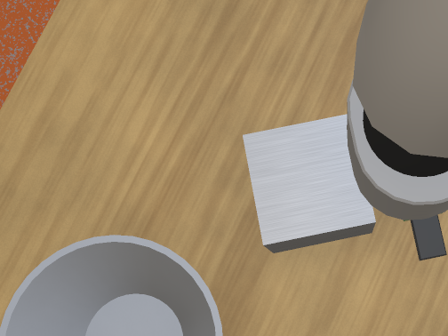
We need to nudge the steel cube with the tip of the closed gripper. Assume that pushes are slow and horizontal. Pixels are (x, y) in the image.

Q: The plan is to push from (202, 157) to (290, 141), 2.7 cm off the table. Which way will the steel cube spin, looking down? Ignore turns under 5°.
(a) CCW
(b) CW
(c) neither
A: b
